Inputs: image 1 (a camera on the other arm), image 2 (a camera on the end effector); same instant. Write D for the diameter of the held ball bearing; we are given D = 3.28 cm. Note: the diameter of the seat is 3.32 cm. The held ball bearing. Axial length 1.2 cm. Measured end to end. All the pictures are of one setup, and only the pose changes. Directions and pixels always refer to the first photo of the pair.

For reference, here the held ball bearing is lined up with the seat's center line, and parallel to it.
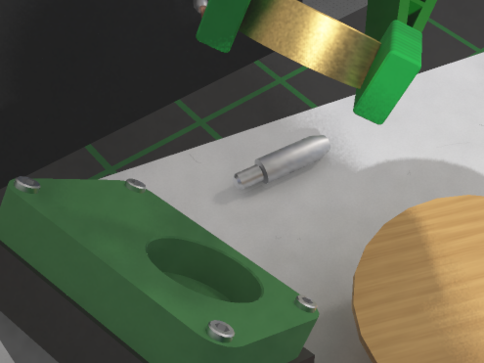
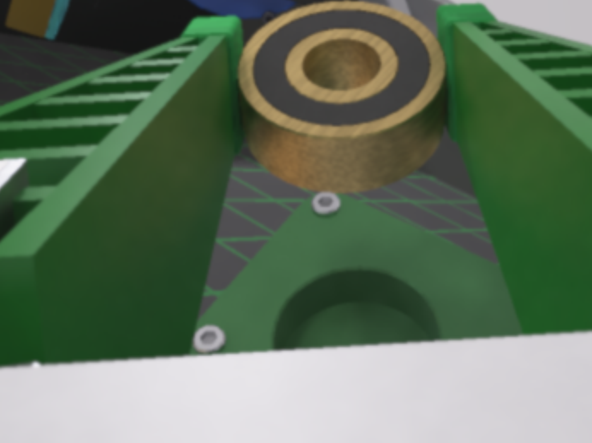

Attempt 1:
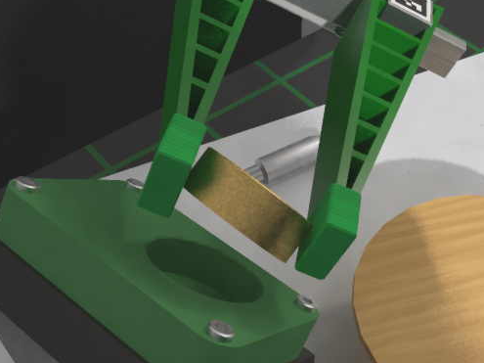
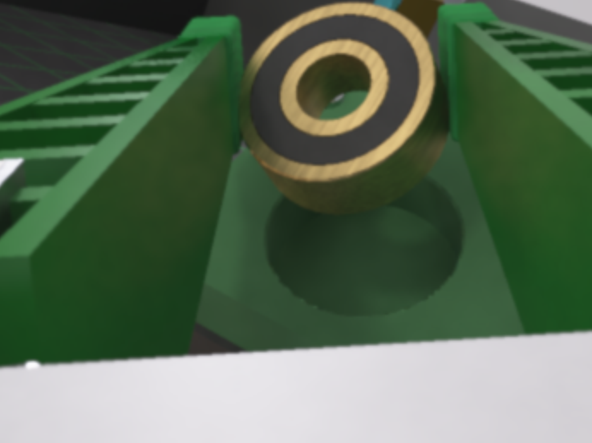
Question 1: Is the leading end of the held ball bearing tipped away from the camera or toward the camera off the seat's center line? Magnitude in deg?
15.7° toward

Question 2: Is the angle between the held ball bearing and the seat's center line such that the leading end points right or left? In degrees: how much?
12.8° left

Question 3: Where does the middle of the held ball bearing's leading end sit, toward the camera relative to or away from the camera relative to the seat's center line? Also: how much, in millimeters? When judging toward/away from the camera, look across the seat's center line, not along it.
9 mm toward

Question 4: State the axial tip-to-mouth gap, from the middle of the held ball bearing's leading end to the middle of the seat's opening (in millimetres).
17

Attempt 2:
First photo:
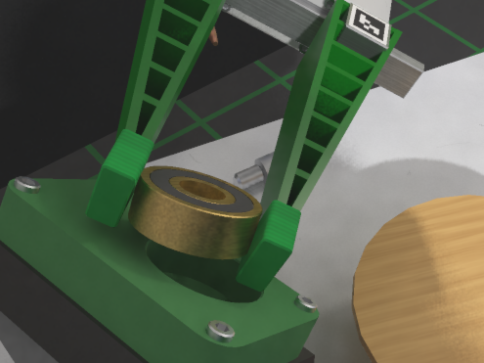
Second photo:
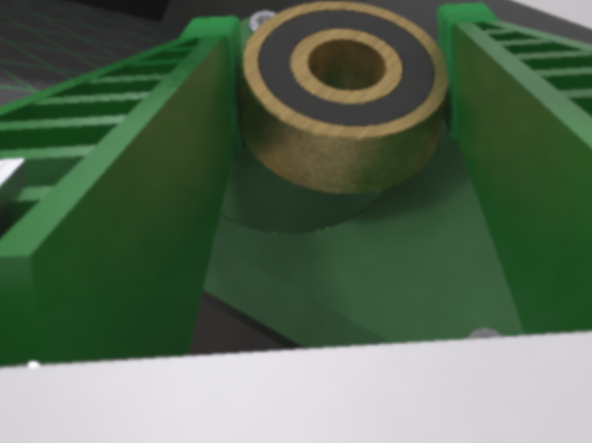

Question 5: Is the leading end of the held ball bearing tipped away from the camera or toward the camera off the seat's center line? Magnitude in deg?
0.3° away

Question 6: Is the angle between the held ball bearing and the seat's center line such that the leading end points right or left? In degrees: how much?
5.8° right

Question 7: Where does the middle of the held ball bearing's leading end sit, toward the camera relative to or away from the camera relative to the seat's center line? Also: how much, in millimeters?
1 mm toward

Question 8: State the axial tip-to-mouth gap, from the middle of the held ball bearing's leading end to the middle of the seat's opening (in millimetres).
8

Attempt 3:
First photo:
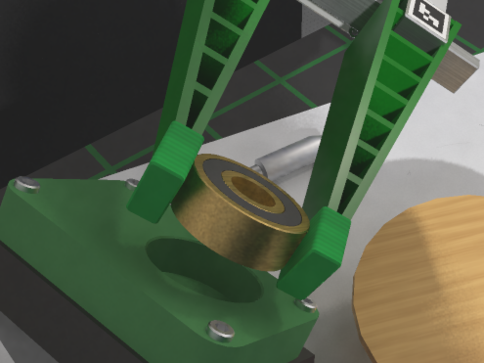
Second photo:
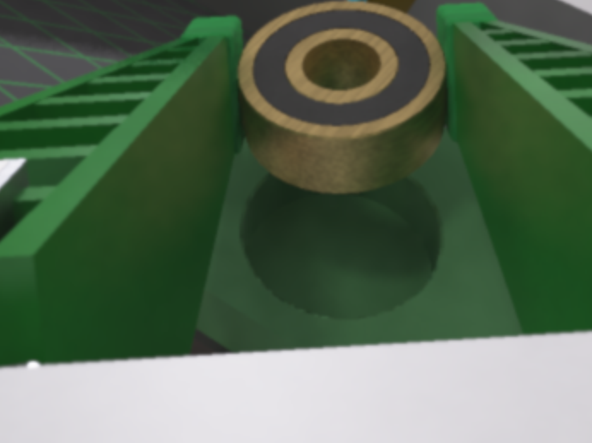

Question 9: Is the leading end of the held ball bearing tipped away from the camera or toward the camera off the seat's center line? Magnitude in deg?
3.5° away

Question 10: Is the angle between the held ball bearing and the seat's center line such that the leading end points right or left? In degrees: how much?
6.8° left

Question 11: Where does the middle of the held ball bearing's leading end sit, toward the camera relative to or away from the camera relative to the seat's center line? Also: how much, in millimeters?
10 mm toward

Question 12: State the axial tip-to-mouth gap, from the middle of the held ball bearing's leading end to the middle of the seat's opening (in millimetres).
16

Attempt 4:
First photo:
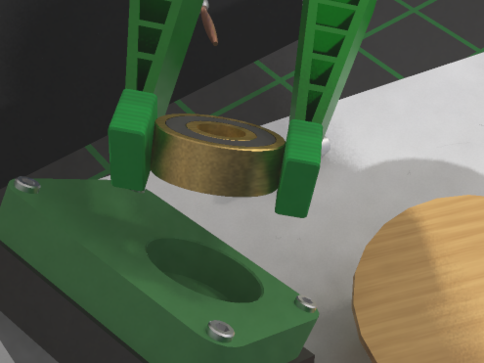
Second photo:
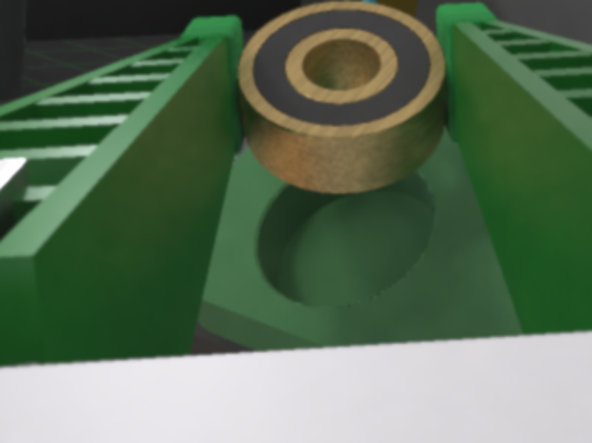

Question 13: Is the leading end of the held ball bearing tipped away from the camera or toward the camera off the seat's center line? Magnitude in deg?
2.6° away

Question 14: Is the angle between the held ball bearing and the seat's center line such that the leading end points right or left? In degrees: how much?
14.4° right

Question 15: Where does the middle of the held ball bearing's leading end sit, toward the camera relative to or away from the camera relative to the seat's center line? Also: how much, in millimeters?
1 mm toward

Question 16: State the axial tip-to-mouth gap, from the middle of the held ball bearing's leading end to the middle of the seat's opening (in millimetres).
25

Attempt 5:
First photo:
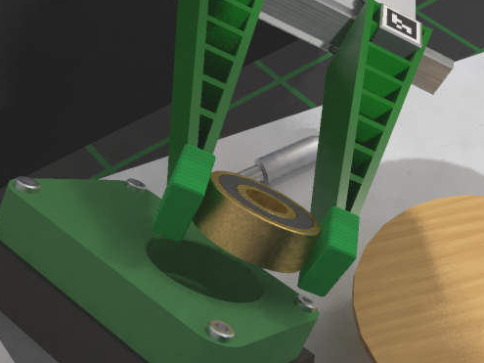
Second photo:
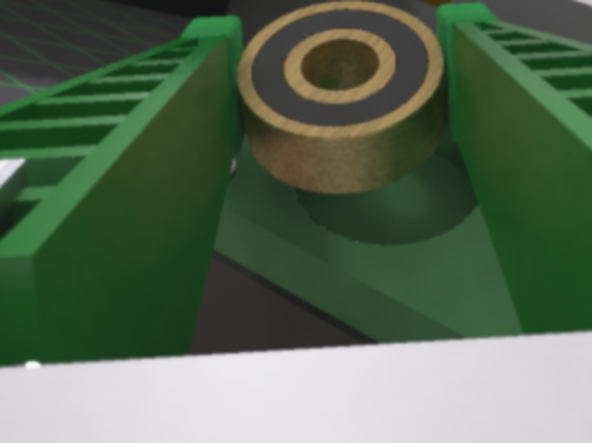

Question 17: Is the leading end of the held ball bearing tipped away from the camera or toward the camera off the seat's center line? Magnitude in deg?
0.5° toward

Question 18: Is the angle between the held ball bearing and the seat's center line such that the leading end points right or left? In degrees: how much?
2.5° left

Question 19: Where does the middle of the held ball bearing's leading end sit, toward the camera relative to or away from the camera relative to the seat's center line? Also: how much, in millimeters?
1 mm away

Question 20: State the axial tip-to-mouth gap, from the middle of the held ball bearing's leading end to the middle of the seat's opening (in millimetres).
12
